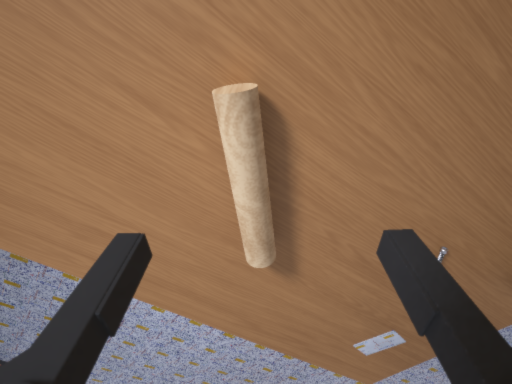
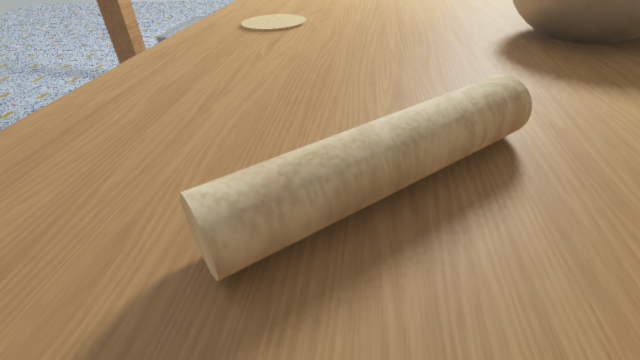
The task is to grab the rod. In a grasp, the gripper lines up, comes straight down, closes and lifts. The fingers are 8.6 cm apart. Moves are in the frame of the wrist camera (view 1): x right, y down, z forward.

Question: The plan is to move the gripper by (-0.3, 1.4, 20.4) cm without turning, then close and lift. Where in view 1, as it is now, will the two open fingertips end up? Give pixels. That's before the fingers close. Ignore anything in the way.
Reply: (219, 220) and (292, 219)

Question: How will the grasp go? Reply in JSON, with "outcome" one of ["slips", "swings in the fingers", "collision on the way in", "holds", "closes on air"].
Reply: {"outcome": "holds"}

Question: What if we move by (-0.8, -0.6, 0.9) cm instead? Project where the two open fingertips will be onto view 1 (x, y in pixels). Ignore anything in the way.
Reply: (137, 225) and (347, 222)

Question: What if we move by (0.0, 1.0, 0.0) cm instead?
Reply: (149, 271) and (379, 269)

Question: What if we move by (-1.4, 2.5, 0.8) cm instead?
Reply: (123, 300) and (335, 298)

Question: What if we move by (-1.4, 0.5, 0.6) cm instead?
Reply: (119, 253) and (336, 251)
